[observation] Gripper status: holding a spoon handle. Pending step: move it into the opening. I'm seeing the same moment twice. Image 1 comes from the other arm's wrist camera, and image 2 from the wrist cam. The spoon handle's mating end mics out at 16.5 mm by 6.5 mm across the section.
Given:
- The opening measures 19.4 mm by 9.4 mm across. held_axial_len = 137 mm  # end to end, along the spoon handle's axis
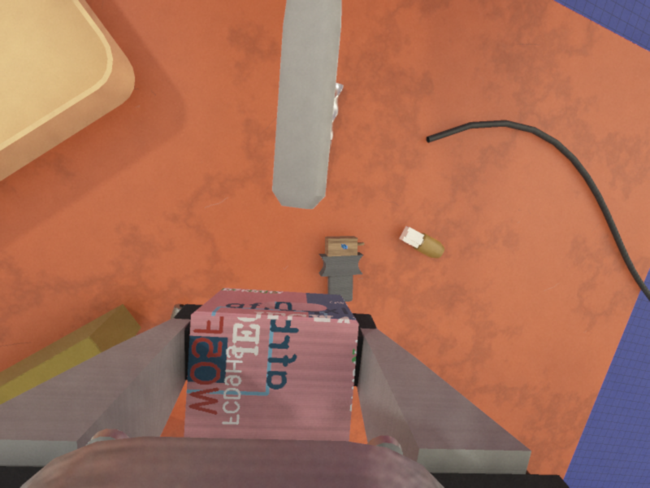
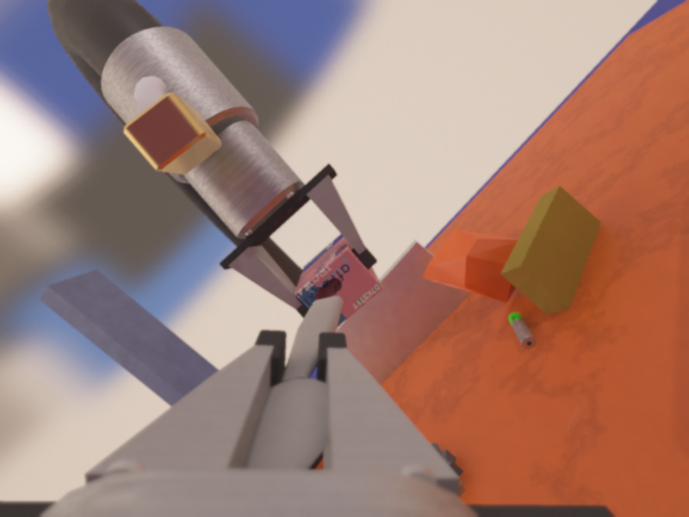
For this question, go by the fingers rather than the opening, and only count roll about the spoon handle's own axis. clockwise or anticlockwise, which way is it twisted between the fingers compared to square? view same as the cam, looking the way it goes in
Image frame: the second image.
anticlockwise
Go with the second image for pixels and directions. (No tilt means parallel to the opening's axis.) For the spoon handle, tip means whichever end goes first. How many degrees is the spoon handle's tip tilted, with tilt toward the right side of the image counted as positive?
5.4°
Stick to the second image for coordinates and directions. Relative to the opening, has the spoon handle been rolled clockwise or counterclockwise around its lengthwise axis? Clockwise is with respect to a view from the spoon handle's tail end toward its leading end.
Clockwise
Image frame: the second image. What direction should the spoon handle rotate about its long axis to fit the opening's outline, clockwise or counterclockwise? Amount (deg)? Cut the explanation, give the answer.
27.8° counterclockwise
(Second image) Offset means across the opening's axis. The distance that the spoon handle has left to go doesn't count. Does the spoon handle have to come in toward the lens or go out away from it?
out
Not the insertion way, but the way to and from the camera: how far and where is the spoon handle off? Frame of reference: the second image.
2 mm too close to the camera
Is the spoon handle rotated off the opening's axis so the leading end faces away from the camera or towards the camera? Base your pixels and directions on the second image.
Away
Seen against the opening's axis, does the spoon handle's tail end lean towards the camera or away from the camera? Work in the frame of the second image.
Towards
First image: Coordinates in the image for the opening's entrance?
(294, 306)
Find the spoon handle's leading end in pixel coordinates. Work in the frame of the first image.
(297, 207)
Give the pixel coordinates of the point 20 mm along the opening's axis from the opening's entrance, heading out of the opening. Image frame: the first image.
(299, 239)
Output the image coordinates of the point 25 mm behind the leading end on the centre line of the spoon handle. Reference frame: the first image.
(304, 117)
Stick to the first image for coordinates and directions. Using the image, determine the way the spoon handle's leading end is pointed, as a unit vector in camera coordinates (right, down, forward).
[-0.09, 0.98, 0.18]
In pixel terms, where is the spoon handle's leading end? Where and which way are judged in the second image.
(328, 302)
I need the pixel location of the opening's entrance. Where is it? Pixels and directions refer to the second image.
(328, 290)
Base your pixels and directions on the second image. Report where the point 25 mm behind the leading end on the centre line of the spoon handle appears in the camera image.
(323, 314)
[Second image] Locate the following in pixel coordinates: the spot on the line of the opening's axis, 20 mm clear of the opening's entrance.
(328, 300)
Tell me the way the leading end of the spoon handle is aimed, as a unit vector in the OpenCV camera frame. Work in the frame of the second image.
[0.05, -0.10, 0.99]
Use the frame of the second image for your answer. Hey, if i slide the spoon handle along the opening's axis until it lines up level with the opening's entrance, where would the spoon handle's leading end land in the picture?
(328, 287)
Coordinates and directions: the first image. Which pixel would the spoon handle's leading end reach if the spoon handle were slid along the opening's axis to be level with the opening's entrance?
(289, 307)
